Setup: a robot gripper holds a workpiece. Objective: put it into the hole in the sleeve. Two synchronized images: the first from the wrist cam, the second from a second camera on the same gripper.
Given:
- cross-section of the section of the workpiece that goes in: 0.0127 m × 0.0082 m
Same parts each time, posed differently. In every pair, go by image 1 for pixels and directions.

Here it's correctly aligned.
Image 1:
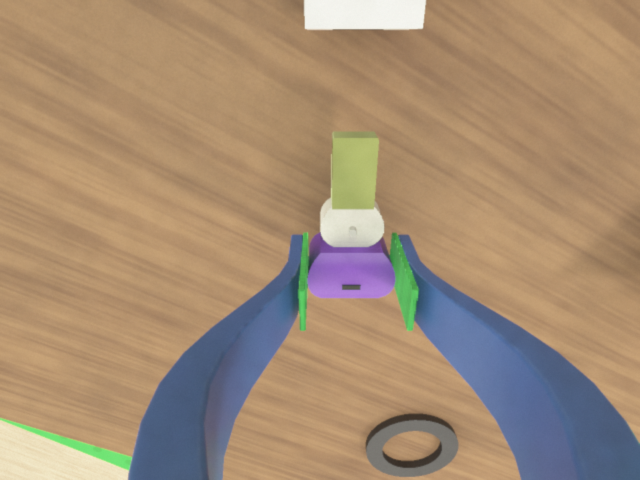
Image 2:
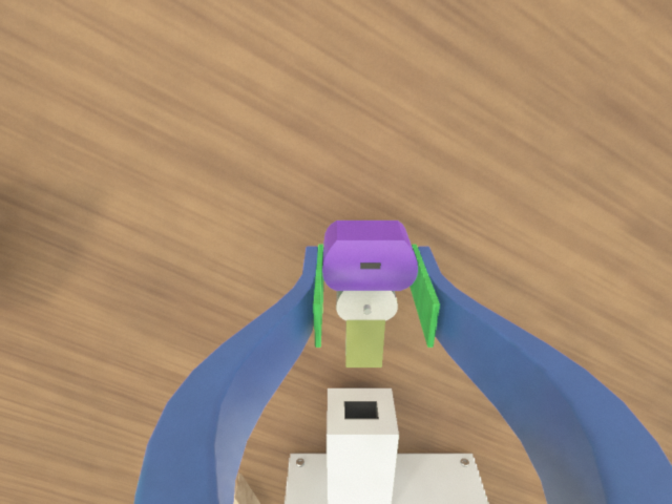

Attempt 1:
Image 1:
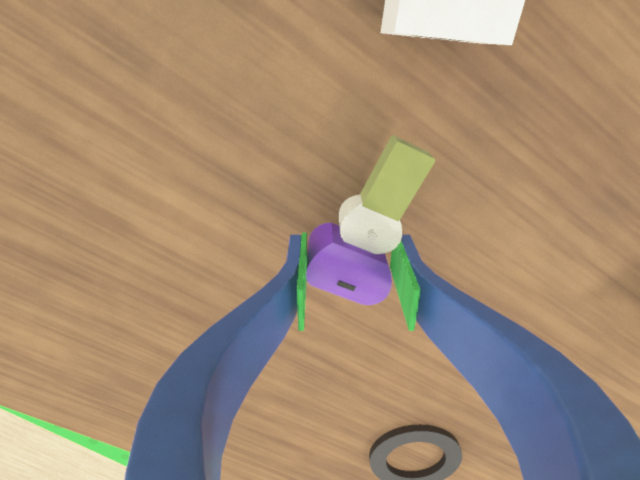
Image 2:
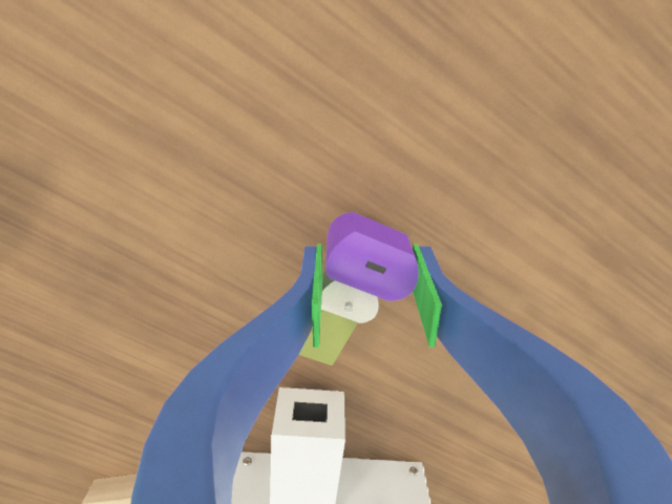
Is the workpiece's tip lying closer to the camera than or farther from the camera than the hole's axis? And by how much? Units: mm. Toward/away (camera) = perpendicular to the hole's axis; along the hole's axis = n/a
3 mm farther

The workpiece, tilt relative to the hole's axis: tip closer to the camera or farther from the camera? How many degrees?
5° farther

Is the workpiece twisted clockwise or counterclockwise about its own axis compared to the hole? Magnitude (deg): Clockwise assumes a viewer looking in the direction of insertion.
0°

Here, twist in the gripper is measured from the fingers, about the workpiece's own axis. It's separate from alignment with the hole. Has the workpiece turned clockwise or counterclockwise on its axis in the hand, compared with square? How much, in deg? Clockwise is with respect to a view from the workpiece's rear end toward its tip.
0°

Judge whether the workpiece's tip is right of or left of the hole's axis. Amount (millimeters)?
1 mm left
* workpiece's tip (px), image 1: [413, 146]

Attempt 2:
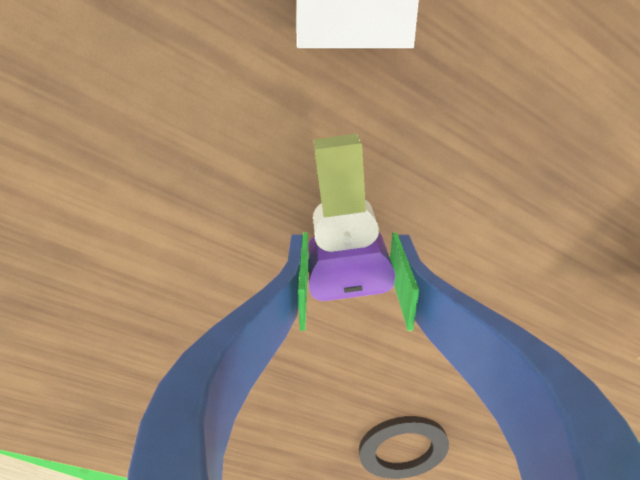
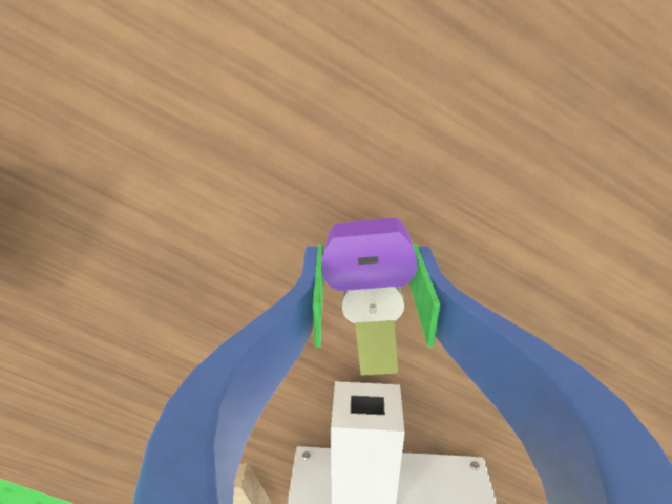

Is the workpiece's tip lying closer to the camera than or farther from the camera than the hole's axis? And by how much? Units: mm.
4 mm closer

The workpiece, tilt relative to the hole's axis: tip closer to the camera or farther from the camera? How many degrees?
7° closer

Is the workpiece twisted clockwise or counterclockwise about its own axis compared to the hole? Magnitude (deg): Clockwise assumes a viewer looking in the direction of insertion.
0°

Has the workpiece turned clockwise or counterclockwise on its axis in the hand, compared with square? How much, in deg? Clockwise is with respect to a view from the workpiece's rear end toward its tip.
4° clockwise

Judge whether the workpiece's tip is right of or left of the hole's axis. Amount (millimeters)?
3 mm left
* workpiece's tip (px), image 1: [336, 141]
